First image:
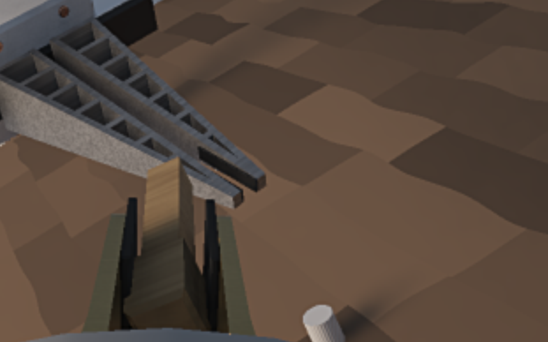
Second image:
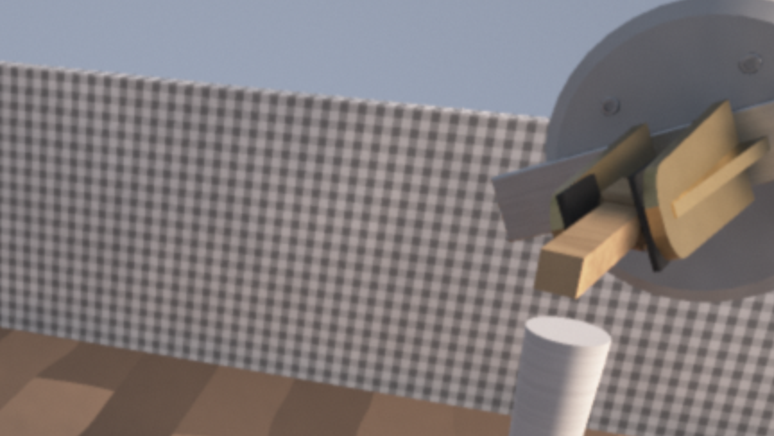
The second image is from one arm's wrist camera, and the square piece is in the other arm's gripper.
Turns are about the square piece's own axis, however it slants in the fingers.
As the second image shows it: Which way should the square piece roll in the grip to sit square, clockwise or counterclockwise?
counterclockwise
